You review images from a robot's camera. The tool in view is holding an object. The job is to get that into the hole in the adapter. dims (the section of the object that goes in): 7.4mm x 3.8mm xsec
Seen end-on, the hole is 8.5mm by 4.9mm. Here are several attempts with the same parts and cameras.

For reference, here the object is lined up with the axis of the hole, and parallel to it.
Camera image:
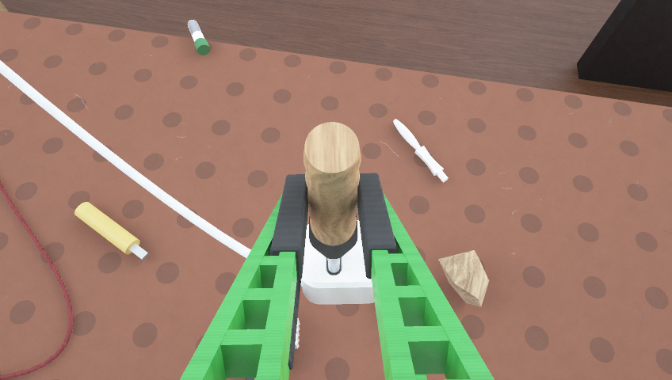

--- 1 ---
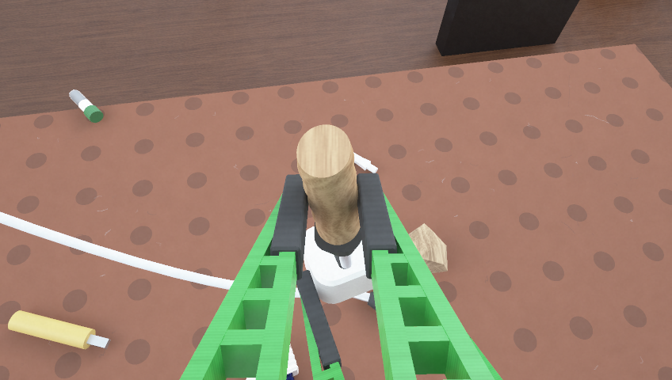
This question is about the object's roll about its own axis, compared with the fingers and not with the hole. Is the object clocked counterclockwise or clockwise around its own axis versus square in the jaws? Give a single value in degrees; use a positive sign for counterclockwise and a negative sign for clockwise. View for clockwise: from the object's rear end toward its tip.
-1

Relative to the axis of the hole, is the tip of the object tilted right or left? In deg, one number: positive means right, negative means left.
+5

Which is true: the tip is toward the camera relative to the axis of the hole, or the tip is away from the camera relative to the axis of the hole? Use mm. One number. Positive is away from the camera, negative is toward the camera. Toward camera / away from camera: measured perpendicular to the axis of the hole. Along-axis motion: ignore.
-4
